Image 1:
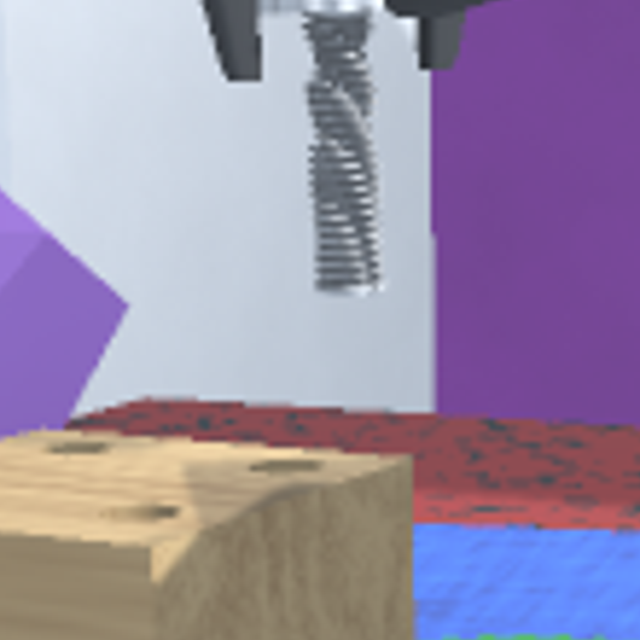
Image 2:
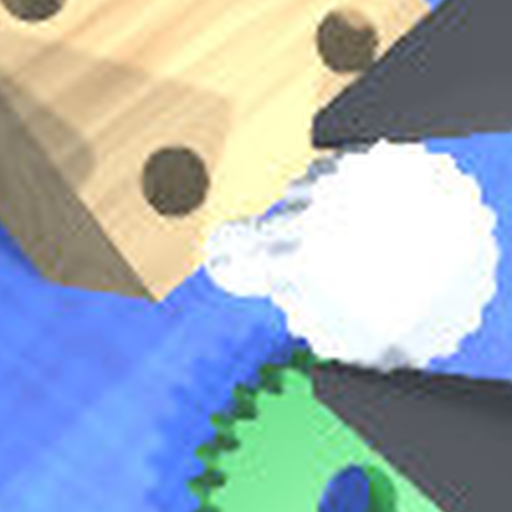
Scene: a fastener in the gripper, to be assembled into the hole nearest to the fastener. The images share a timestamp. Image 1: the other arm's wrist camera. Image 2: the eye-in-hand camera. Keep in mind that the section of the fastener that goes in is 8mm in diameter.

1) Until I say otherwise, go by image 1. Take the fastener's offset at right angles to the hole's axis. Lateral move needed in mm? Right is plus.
-7.3 mm
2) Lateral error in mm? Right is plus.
7.3 mm
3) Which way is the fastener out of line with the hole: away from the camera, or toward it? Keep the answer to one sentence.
It is out of line away from the camera.
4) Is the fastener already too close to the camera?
No
